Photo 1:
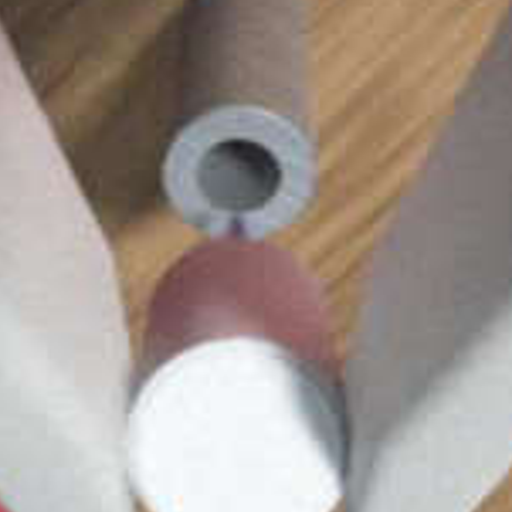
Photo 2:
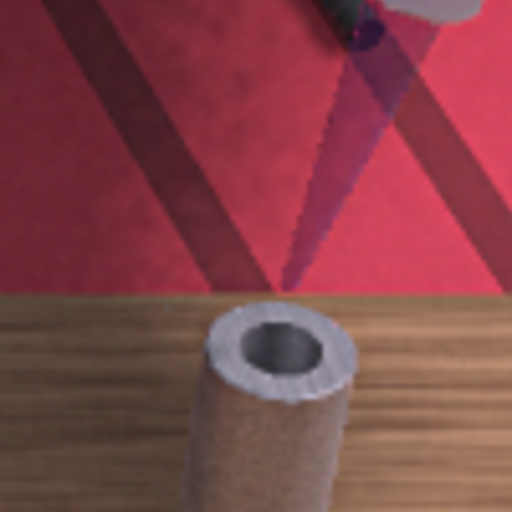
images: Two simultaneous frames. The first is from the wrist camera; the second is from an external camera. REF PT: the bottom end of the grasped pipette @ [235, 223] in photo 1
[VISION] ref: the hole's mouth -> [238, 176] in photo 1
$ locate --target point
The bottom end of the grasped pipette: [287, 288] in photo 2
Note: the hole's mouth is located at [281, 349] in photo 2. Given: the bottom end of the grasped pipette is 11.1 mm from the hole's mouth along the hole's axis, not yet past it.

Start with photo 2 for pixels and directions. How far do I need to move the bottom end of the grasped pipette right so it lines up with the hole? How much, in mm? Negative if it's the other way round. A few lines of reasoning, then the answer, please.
Tip at [287, 288], hole at [281, 349]
Gap along the axis ≈ 11.1 mm
Pushed straight in, it lands at [276, 350]
Its miss has a component of 4.6 px left
Scale that way ≈ 7.41 px/mm
Offset = 4.6 / 7.41 = 0.6 mm
So: 0.6
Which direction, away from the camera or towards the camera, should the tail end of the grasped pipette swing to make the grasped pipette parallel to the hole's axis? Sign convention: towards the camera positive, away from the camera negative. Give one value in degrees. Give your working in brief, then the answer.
If it were straight, the grasped pipette would be seen about 51° from end-on
It's seen about 66° from end-on
Its tail end leans 66 - 51 = 15° away from the camera, so its tip points towards the camera
So: 15
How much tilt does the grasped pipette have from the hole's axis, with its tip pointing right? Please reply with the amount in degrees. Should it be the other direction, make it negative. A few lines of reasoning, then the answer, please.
Tip at [287, 288]
30 mm back along its center line: [368, 93]
If it were straight, that would be at [319, 111]
The difference has a component of 45.3 px right
At about 7.74 px/mm, that's 45.3 / 7.74 = 5.9 mm
Its tail end leans asin(5.9 / 30) = 11° that way, so its tip points left
So: -11
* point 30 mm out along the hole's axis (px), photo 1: [234, 300]
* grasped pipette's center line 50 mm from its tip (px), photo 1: [237, 336]
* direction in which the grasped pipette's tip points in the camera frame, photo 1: [-0.08, -0.39, 0.92]
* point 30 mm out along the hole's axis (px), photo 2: [312, 176]
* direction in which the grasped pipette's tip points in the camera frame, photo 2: [-0.24, 0.80, 0.54]
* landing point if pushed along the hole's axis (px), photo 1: [236, 181]
